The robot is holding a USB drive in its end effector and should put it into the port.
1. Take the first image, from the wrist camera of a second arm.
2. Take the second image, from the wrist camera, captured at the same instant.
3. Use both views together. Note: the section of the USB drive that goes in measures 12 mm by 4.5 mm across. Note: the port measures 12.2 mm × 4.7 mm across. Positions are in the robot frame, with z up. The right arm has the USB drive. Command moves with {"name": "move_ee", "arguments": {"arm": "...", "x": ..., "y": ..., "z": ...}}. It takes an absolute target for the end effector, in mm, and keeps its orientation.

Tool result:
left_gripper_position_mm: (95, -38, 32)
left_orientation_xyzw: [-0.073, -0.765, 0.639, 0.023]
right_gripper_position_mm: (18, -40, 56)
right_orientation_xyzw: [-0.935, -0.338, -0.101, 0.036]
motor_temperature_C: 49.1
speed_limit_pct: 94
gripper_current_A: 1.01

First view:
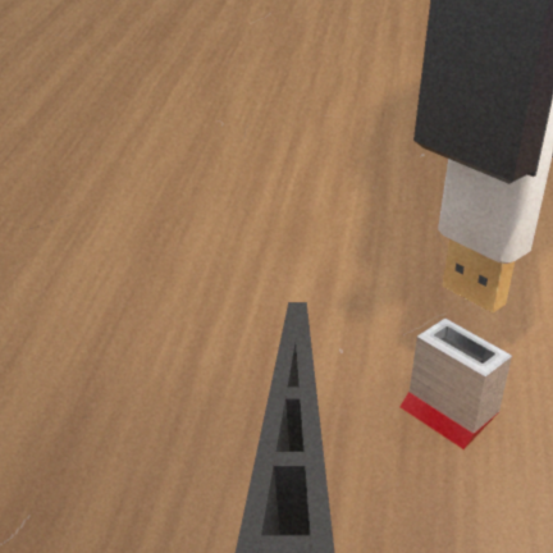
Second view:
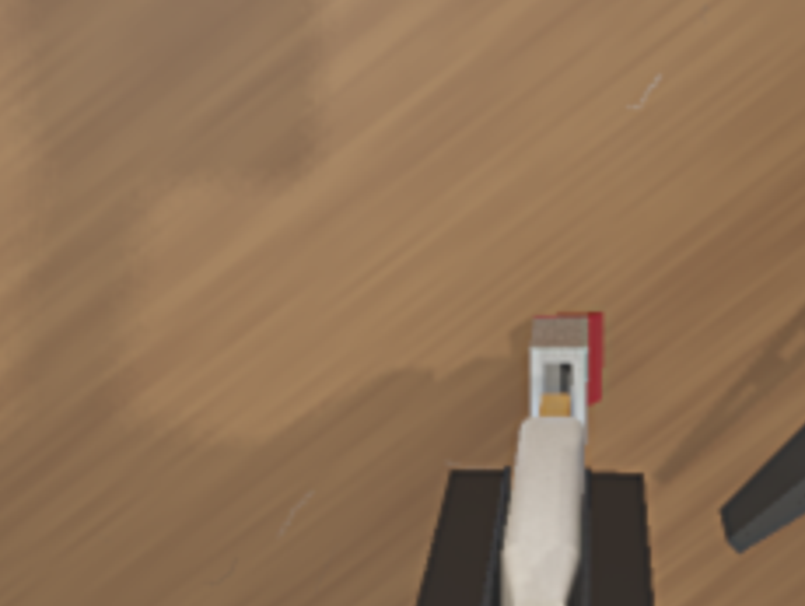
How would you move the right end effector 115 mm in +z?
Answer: {"name": "move_ee", "arguments": {"arm": "right", "x": 18, "y": -40, "z": 171}}
